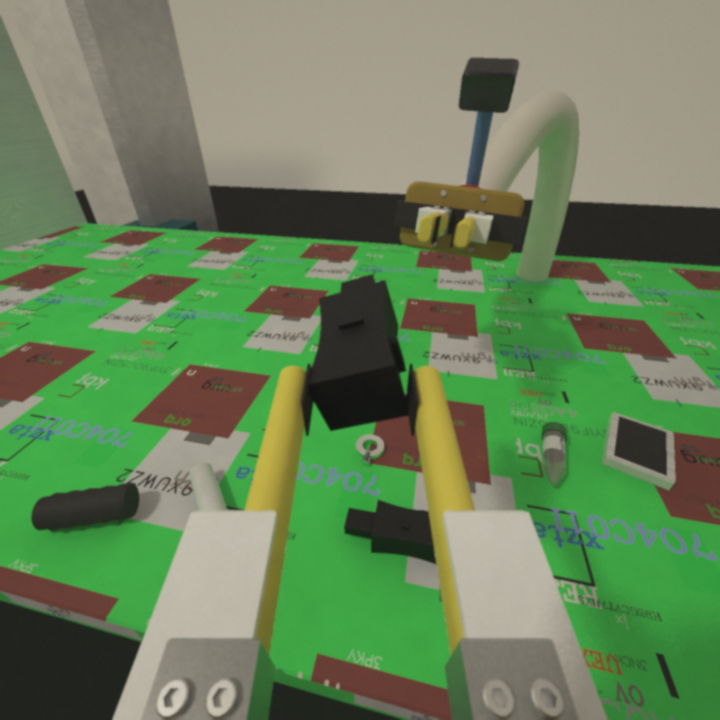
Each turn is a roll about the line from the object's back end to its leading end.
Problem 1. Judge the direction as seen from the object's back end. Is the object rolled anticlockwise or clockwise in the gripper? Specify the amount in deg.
Anticlockwise, 17°

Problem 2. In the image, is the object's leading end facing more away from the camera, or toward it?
Away

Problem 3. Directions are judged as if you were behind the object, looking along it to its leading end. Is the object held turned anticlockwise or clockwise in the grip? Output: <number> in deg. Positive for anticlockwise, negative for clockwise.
17

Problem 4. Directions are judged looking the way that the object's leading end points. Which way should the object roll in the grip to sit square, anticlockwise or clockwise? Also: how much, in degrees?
Clockwise, 17°
